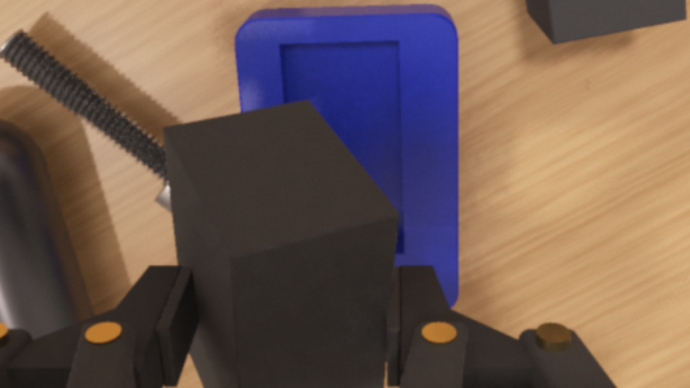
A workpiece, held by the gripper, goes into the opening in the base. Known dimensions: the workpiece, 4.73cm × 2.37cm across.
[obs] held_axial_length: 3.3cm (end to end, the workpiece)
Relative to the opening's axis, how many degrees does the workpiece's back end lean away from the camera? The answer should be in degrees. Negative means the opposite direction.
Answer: 7
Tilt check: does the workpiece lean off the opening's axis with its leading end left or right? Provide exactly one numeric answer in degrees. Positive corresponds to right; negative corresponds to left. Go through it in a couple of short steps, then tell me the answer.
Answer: Leading end at (243, 229)
30 mm back along its center line: (308, 346)
If it were straight, that would be at (208, 316)
The difference has a component of 104.6 px right
At about 6.96 px/mm, that's 104.6 / 6.96 = 15.0 mm
Its back end leans asin(15.0 / 30) = 30° that way, so its leading end points left
Final answer: -30
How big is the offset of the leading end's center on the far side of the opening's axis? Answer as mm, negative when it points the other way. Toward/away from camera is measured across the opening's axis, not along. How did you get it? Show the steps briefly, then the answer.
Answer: Leading end at (243, 229), opening at (344, 153)
Gap along the axis ≈ 37.8 mm
Pushed straight in, it lands at (271, 157)
Its miss has a component of 23.4 px farther from the camera
Scale that way ≈ 4.41 px/mm
Offset = 23.4 / 4.41 = 5.3 mm
Final answer: 5.3
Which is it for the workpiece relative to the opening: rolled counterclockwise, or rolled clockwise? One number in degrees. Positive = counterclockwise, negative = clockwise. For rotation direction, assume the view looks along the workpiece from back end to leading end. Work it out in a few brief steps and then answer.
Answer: Across its leading end, its midline runs from (174, 246) to (307, 214)
Matched to the opening, that would run from (175, 248) to (307, 212)
So it's rolled about 2° clockwise
Final answer: -2
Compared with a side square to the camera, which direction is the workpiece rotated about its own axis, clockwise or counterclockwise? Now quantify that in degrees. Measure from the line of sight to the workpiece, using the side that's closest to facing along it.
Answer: Clockwise, 20°
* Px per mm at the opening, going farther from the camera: 4.4
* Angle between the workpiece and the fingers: 29°
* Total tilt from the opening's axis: 31°
